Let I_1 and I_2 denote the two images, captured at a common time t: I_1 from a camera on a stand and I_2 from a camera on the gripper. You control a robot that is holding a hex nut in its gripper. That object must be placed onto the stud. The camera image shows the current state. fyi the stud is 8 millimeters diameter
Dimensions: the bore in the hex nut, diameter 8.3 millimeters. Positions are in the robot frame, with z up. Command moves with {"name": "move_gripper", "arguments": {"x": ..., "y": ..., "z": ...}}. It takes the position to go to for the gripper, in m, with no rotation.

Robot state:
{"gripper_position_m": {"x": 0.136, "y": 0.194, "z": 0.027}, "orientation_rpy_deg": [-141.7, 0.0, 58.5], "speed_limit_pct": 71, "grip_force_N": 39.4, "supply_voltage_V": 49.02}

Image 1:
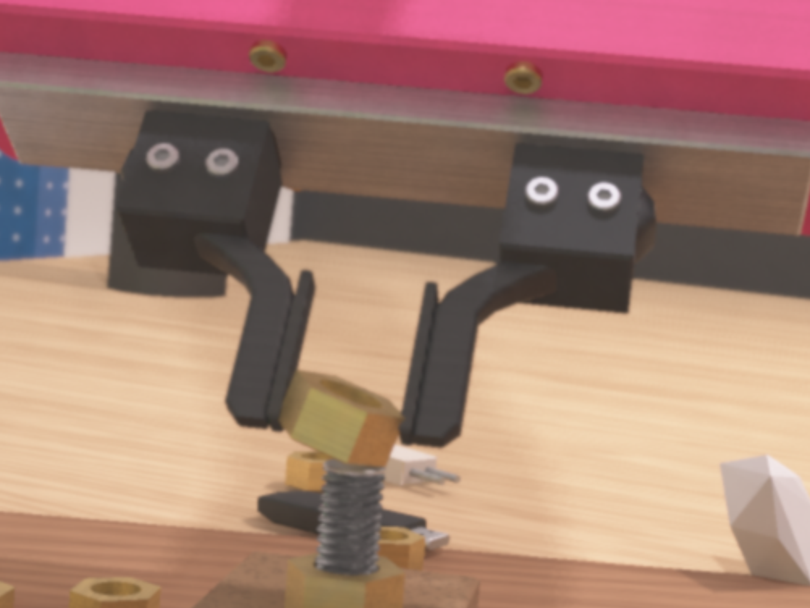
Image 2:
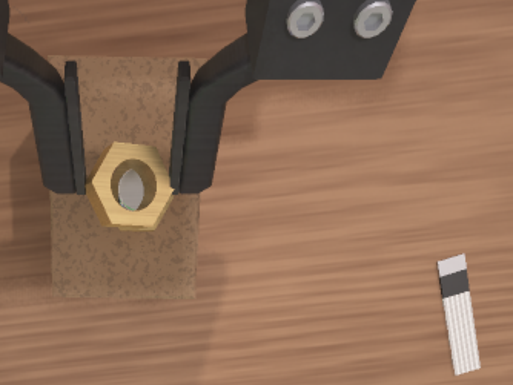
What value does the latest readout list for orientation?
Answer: [-141.7, 0.0, 58.5]

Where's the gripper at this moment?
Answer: {"x": 0.136, "y": 0.194, "z": 0.027}

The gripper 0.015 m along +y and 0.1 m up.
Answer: {"name": "move_gripper", "arguments": {"x": 0.136, "y": 0.209, "z": 0.127}}
